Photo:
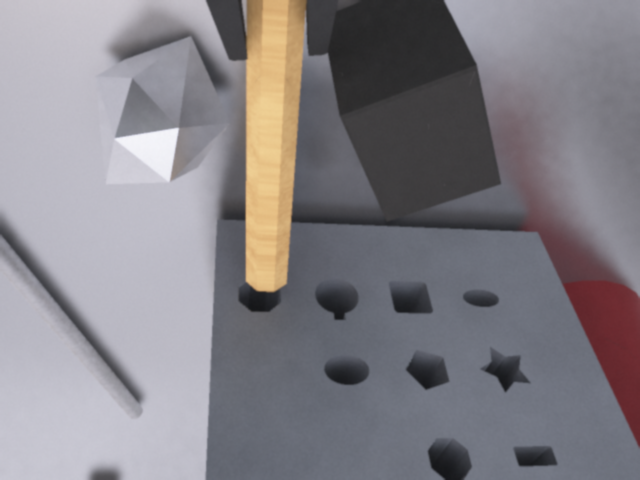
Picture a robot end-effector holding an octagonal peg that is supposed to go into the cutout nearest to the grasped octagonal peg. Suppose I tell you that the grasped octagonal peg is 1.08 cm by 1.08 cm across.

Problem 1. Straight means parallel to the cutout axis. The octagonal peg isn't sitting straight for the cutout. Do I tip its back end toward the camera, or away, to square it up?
Toward

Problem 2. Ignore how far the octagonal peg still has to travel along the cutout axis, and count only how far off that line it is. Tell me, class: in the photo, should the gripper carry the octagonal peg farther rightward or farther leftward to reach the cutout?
It should carry it farther leftward.

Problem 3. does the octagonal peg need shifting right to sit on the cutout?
no

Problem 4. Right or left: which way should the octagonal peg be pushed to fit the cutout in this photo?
It should be pushed to the left.

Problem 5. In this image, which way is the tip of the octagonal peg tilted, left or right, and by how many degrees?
Right, 4 degrees

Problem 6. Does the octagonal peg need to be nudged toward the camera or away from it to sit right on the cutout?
Toward it

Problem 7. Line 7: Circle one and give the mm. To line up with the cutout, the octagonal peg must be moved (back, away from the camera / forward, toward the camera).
Forward, toward the camera, 3.8 mm
